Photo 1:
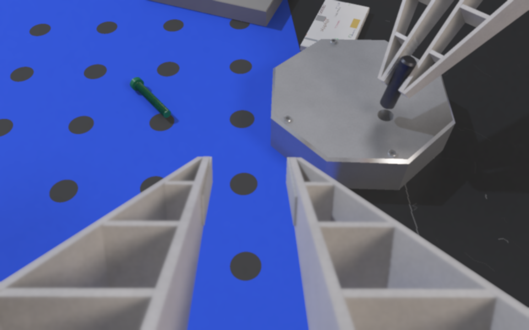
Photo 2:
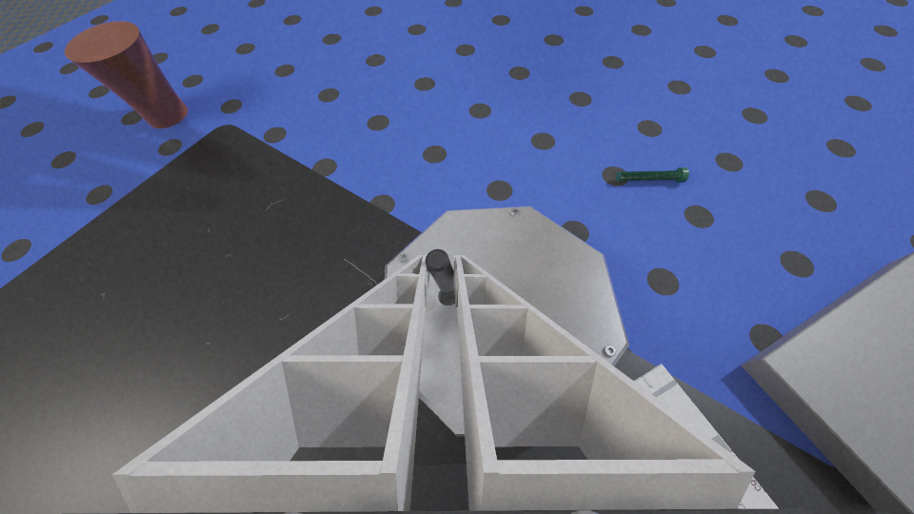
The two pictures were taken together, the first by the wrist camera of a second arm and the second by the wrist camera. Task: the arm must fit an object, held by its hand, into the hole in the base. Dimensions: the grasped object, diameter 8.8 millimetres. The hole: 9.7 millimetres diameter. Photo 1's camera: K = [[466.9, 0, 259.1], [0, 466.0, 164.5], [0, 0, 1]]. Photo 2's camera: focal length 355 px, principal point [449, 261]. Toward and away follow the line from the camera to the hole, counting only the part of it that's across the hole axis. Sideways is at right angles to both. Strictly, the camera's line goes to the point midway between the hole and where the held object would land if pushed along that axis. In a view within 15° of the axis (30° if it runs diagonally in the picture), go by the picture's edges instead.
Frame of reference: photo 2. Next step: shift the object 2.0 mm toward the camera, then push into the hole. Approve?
Not yet. Swing the object's tail end 5° right and 8° away from the camera, pivoting on its bottom. Then make that move, and push it straight in.
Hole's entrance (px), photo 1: [385, 115]
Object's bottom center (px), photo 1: [386, 105]
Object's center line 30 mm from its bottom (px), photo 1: [407, 63]
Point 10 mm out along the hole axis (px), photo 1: [389, 103]
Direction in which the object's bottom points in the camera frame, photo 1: [-0.16, 0.64, 0.75]
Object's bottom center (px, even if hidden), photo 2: [447, 283]
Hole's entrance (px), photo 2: [448, 295]
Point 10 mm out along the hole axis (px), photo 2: [447, 287]
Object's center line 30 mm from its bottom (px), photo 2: [437, 261]
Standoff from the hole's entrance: 9.6 mm
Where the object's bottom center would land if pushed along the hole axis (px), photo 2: [448, 292]
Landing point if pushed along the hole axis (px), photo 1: [383, 116]
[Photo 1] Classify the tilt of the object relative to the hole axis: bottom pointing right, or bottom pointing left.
Left
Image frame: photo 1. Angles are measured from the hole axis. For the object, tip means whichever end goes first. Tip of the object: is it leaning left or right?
Left.
